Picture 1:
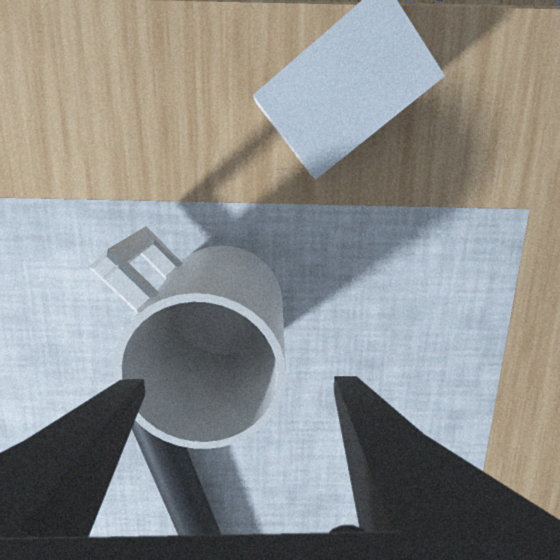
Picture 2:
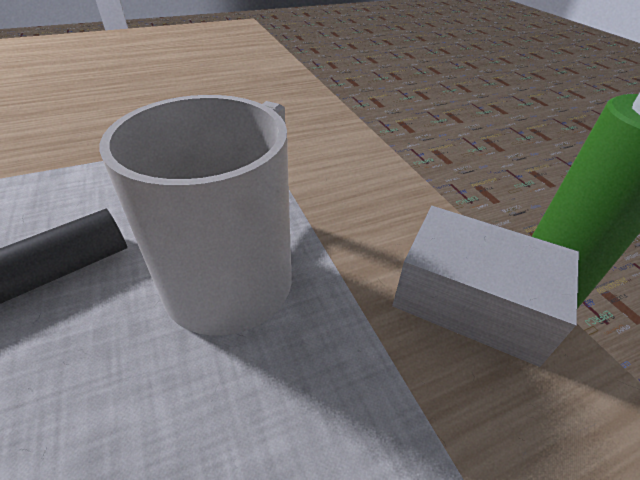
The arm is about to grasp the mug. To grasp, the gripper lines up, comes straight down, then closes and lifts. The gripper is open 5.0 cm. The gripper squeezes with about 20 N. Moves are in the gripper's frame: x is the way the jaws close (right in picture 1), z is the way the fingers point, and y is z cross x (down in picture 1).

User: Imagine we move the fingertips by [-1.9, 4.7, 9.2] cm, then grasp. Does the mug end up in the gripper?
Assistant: No.
